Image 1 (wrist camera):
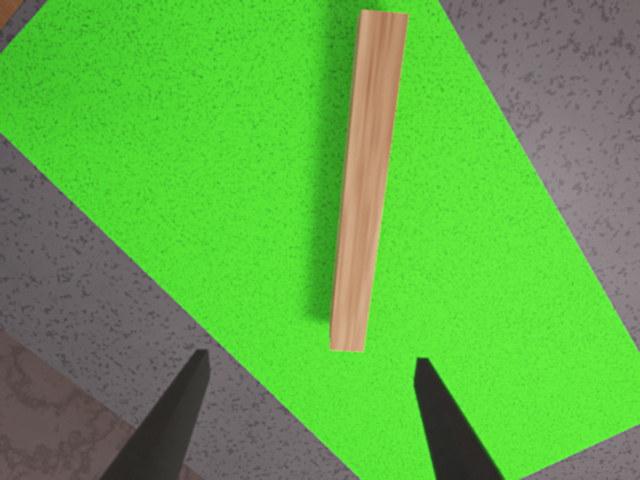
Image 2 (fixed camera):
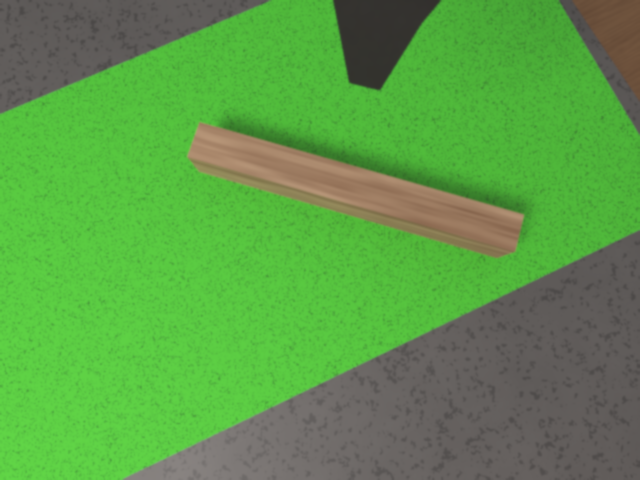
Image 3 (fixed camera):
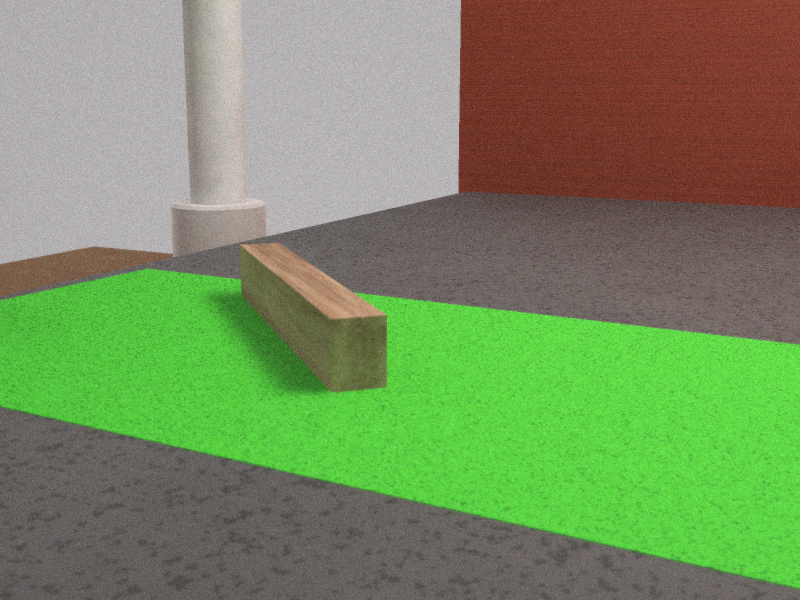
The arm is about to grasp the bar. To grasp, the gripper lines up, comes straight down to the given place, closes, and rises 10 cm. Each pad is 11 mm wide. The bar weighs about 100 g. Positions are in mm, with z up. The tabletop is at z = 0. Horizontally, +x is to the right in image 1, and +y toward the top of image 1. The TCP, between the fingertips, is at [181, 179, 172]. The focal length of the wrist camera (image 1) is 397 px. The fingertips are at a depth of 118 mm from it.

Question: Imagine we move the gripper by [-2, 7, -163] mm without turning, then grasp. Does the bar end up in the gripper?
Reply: No

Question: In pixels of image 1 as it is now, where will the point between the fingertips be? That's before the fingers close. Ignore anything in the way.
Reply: [314, 194]

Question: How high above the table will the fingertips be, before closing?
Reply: 9 mm

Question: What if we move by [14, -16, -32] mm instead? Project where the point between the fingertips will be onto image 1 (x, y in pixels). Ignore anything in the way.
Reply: [351, 343]

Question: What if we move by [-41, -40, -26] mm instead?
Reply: [210, 403]

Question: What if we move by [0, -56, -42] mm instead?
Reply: [315, 403]
